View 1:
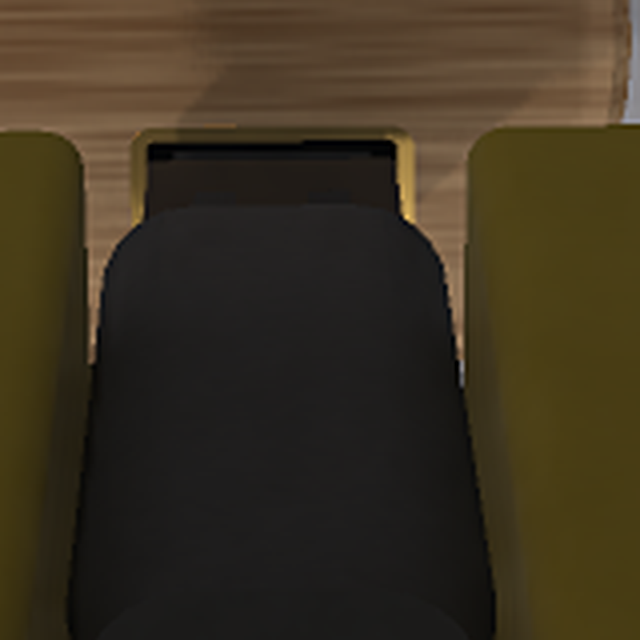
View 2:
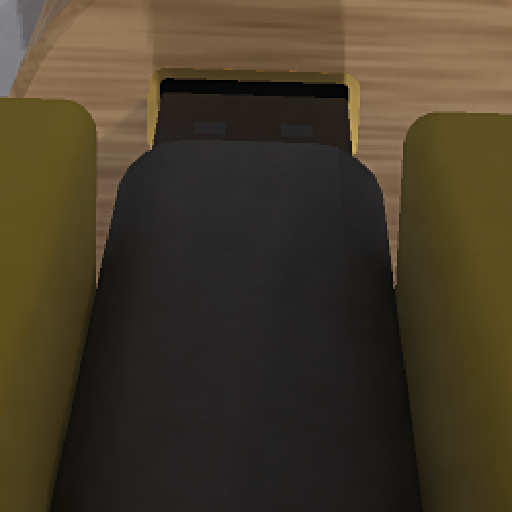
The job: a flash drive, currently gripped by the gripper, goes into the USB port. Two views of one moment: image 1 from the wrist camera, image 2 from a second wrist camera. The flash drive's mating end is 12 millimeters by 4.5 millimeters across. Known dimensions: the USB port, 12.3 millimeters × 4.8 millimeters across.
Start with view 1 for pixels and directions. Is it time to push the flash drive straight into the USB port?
Yes. It's lined up and straight, so guide it straight in.
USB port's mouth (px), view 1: (272, 187)
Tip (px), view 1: (271, 202)
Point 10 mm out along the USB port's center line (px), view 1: (272, 261)
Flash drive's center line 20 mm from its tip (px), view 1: (275, 362)
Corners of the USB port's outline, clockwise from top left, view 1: (144, 142), (398, 139), (398, 233), (146, 235)
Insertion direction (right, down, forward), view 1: [0.05, -0.30, 0.95]
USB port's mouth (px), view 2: (253, 115)
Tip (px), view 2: (253, 126)
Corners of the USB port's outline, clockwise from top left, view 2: (159, 77), (349, 83), (346, 151), (158, 146)
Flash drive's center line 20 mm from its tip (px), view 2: (247, 272)
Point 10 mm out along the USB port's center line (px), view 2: (251, 179)
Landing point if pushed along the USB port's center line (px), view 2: (254, 114)
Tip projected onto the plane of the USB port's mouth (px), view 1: (271, 188)
